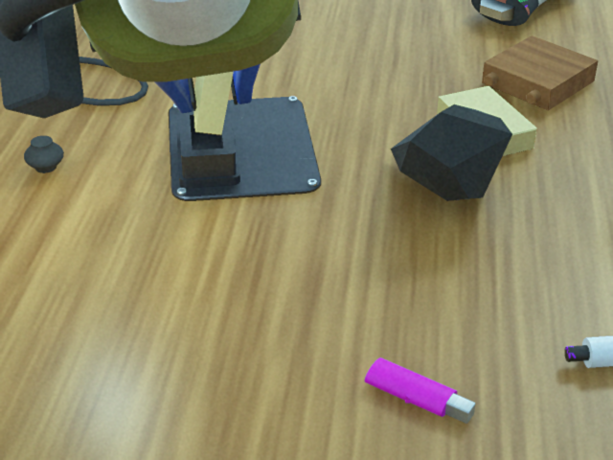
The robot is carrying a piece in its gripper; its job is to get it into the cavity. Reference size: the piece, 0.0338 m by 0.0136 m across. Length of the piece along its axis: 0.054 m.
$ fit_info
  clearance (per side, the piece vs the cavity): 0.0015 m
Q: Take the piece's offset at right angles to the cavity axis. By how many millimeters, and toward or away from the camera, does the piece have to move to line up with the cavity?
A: 6 mm away from the camera.

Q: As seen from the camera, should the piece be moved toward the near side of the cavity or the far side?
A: far

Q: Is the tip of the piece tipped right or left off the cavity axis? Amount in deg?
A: 12 degrees left

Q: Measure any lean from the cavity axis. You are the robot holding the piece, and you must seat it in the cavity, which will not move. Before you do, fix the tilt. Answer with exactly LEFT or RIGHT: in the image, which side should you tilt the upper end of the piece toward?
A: LEFT

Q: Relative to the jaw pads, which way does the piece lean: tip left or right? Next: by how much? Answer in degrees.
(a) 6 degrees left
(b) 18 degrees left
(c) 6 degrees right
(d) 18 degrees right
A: b

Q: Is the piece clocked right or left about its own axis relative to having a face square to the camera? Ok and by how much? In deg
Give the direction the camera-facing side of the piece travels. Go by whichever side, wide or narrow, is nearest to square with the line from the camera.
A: 8 degrees right

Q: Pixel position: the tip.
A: (206, 117)

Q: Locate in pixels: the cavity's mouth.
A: (206, 131)

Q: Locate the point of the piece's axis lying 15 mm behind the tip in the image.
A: (211, 92)

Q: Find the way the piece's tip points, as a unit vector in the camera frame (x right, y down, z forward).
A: [-0.20, 0.80, 0.57]

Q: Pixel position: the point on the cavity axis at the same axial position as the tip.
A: (205, 111)

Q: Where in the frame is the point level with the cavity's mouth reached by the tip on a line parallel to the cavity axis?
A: (207, 137)
